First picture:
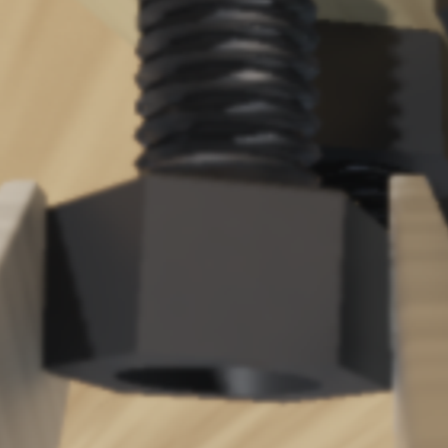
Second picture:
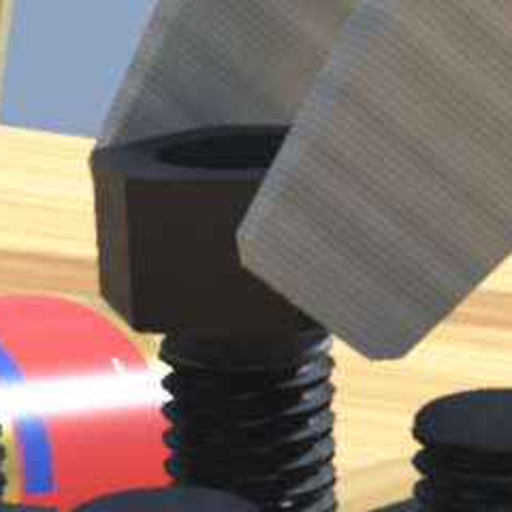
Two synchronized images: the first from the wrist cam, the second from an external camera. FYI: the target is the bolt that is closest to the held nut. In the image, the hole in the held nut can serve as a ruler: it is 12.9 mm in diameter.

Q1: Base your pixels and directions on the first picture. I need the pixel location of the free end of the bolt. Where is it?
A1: x=228, y=191

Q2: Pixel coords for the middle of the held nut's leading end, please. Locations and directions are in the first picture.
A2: x=227, y=220

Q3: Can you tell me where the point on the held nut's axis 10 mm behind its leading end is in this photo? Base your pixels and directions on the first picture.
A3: x=219, y=378

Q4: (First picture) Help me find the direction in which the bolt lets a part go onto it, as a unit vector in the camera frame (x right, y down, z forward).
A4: [-0.02, -0.99, 0.13]

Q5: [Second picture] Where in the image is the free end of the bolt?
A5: x=246, y=336

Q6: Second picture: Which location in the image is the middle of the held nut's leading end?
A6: x=258, y=302

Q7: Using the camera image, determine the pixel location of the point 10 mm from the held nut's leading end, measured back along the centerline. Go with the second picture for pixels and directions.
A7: x=251, y=154

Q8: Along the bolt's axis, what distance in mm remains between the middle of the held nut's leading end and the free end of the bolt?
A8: 2 mm

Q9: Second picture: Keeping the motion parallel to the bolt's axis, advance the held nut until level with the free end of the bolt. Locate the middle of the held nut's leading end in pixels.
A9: x=259, y=334

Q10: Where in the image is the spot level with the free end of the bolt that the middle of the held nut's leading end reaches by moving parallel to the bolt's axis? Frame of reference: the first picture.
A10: x=227, y=187

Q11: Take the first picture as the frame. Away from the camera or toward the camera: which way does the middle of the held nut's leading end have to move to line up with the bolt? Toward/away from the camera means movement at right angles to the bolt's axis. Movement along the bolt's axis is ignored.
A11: Away

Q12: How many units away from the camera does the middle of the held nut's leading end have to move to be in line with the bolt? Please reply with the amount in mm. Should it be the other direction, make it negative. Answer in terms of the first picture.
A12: +1

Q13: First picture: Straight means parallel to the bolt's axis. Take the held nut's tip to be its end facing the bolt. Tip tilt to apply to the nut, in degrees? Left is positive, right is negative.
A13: +3°

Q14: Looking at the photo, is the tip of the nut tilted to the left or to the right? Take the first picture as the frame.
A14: To the right.

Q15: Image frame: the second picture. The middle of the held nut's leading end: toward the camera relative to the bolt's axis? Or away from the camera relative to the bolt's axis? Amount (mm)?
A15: 0 mm

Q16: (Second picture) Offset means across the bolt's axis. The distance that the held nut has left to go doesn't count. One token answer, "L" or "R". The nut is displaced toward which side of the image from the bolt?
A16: R

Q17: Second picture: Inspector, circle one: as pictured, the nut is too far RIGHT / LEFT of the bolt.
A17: Right
